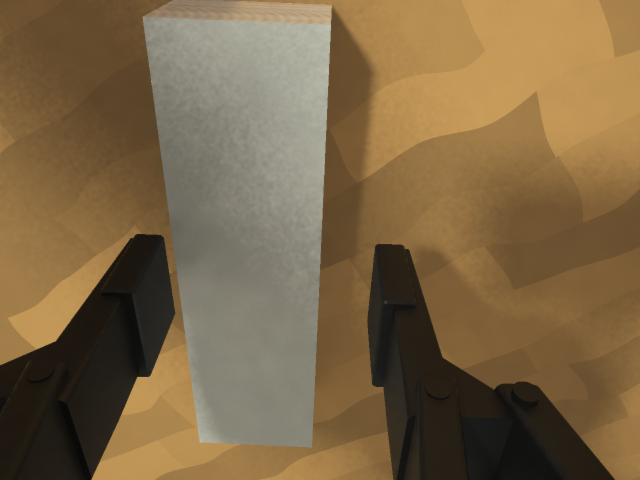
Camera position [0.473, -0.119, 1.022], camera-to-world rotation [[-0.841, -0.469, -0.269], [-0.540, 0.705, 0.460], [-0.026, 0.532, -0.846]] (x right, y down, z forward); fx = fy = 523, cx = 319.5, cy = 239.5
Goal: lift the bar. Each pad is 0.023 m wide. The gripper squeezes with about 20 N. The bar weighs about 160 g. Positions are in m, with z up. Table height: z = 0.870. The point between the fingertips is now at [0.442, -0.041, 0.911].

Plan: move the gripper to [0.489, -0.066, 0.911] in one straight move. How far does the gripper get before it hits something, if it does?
All the way

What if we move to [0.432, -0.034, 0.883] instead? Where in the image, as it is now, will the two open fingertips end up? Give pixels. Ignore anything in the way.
[213, 253] and [378, 259]

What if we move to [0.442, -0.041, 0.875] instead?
[199, 211] and [364, 218]

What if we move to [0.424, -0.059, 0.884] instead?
[272, 210] and [448, 217]

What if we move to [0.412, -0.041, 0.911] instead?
[267, 324] and [456, 332]

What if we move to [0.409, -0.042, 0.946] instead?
[263, 432] and [500, 442]

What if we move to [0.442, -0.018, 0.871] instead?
[174, 252] and [326, 258]

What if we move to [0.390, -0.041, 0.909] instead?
[333, 351] and [513, 359]
